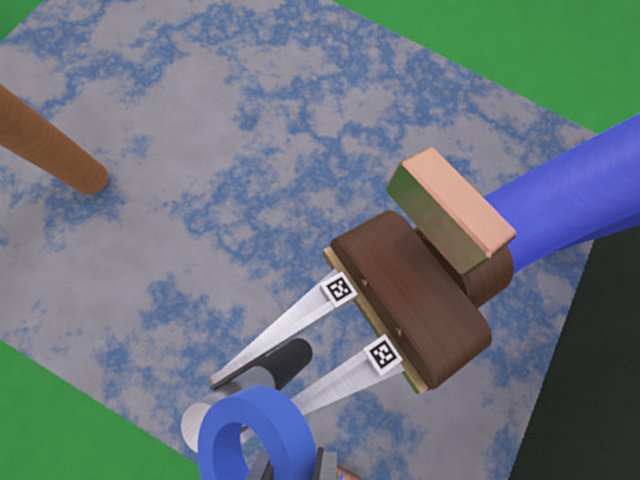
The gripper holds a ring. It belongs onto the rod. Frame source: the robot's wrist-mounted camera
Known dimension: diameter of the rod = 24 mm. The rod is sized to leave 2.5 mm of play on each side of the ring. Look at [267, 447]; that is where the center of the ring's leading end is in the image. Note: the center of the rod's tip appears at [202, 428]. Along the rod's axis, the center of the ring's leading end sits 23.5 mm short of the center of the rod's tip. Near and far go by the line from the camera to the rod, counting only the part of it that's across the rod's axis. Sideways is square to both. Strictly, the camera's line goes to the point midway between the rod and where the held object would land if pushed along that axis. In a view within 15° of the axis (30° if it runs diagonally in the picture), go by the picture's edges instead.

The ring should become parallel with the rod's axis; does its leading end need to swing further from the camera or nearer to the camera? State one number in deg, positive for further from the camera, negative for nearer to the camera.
12
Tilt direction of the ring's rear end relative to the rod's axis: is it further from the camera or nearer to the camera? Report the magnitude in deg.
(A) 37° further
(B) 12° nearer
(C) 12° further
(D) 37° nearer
C
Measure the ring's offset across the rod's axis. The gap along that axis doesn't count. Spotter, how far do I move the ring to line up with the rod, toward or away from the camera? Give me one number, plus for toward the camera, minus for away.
-38 mm
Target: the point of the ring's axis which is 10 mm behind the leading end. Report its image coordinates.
[249, 460]
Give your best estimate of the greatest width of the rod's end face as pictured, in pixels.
52
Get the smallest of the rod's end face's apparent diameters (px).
42
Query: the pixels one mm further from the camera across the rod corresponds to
1.9
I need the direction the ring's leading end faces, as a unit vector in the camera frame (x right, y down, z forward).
[0.54, 0.05, 0.84]
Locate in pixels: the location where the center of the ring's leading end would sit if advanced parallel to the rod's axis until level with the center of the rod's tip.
[289, 420]
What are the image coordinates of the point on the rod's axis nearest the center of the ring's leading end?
[168, 455]
